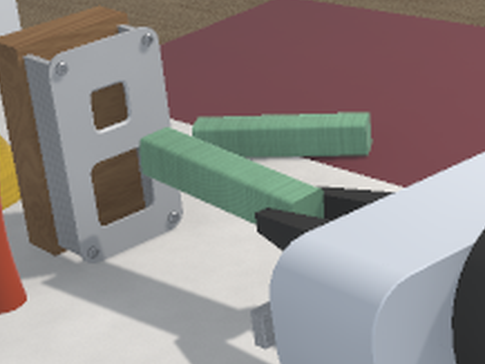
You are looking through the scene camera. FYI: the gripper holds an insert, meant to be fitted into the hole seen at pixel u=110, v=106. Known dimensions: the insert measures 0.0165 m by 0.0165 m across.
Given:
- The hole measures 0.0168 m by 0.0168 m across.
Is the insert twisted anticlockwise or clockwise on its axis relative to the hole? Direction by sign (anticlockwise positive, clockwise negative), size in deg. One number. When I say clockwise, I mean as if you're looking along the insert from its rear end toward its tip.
0

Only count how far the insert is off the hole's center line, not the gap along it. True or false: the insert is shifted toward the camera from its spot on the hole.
False

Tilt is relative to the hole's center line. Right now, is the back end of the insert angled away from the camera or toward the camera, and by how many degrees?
Away from the camera, 6 degrees

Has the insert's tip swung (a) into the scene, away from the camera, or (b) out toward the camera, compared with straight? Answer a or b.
b

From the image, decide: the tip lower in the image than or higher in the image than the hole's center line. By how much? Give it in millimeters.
10 mm lower

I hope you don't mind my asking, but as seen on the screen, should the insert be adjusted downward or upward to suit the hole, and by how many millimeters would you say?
Upward, 10 mm

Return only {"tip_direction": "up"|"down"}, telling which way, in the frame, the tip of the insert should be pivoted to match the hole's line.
{"tip_direction": "down"}
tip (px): (156, 150)
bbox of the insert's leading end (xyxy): [138, 125, 173, 176]
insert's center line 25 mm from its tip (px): (198, 169)
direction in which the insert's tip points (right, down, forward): [-0.73, -0.30, 0.62]
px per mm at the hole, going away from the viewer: 2.0
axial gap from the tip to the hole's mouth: 20 mm
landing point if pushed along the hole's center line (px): (127, 139)
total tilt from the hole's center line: 6°
